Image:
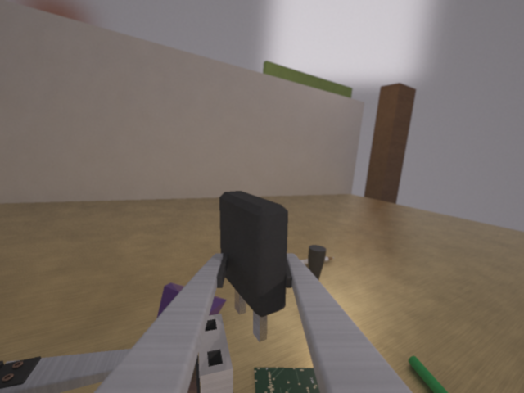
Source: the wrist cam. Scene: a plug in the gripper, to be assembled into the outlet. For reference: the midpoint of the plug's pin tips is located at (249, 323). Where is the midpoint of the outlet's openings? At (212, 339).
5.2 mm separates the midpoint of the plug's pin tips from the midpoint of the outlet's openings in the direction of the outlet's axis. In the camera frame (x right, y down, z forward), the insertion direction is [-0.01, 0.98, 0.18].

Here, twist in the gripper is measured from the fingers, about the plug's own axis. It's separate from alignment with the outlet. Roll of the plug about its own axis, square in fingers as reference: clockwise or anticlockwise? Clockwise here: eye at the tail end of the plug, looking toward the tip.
anticlockwise
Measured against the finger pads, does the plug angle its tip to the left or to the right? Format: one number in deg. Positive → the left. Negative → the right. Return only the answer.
0
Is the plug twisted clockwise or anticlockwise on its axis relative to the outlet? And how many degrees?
13° anticlockwise
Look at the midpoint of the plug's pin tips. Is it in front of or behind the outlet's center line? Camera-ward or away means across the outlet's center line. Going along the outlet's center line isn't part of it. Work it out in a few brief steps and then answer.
Tip at (249, 323), outlet at (212, 339)
Gap along the axis ≈ 5.2 mm
Pushed straight in, it lands at (249, 332)
Its miss has a component of 4.5 px away from the viewer
Scale that way ≈ 1.45 px/mm
Offset = 4.5 / 1.45 = 3.1 mm
=> behind
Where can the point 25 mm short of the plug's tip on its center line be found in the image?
(249, 277)
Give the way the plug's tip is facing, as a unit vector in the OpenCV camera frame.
[-0.01, 0.98, 0.18]
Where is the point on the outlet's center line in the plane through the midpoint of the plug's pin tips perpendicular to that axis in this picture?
(212, 330)
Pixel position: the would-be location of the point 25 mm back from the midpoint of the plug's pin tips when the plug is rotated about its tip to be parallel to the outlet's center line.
(249, 277)
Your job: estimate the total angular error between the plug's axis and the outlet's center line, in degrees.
0
